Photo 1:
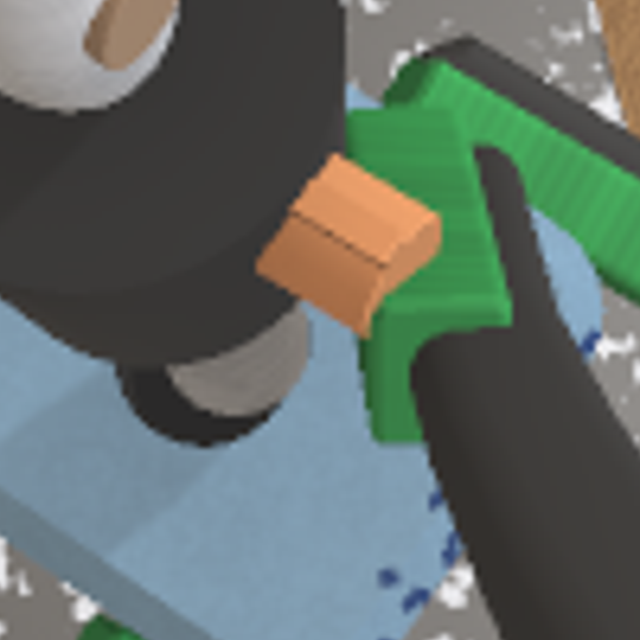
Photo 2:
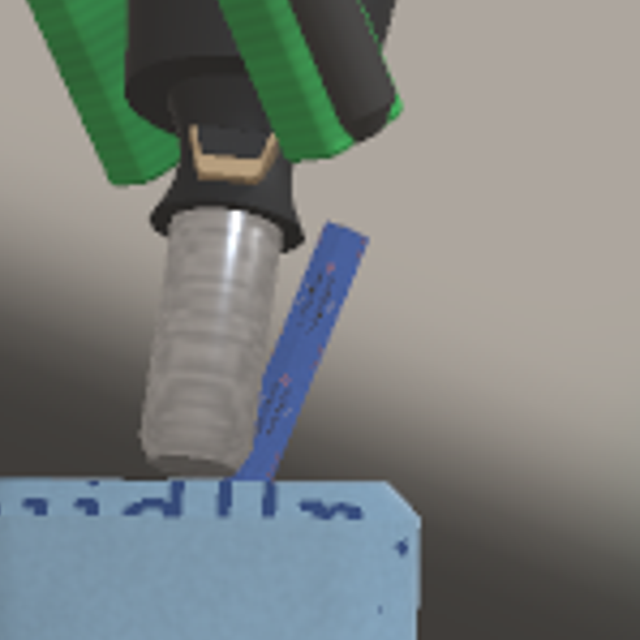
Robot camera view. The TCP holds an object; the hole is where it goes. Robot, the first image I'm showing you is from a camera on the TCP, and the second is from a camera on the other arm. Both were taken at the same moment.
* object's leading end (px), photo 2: (192, 467)
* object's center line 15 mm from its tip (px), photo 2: (219, 275)
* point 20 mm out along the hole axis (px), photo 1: (200, 332)
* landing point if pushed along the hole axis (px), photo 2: (192, 480)
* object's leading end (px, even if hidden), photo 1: (241, 352)
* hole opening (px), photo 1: (204, 356)
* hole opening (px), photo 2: (176, 480)

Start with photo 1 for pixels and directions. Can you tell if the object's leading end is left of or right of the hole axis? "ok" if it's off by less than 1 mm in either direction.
right

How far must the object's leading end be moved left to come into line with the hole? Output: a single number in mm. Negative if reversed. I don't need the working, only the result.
2.2
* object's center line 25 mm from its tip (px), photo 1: (172, 213)
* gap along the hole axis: 1.0 mm

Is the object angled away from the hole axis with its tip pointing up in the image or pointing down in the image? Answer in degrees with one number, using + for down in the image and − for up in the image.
13

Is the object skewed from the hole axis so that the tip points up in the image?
no
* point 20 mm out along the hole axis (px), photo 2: (180, 211)
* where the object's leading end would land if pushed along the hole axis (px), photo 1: (241, 354)

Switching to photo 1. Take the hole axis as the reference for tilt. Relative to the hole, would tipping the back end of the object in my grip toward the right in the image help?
Yes

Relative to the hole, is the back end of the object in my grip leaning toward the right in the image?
No

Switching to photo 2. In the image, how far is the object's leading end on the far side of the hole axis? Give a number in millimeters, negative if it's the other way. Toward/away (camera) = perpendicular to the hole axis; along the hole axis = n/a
-1.8

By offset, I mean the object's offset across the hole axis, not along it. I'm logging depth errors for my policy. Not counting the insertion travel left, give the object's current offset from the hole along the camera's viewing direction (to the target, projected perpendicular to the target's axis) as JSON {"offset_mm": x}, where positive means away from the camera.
{"offset_mm": -1.8}
